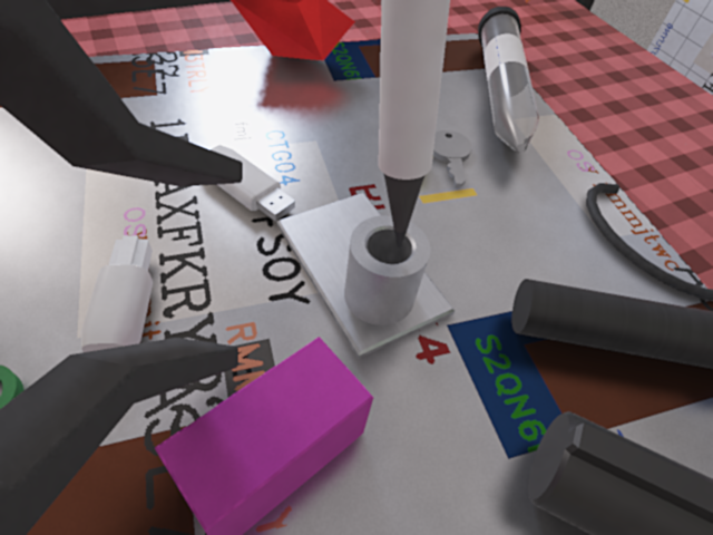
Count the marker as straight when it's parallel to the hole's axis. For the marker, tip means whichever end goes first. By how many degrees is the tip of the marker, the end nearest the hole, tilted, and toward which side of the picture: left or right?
7.3° to the right

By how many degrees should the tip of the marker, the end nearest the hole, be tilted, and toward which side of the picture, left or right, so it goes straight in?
7.3° to the left

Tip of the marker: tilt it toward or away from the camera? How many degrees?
Away, 6.9°

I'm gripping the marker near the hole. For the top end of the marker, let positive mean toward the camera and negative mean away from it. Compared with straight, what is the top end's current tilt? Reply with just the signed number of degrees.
-6.9

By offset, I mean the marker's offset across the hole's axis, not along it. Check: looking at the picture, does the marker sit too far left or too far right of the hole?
Too far right

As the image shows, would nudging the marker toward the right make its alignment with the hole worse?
Yes

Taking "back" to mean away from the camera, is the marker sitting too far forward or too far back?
too far forward

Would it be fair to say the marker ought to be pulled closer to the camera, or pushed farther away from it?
pushed

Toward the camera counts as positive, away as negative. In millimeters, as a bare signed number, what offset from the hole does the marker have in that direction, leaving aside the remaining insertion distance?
3.0
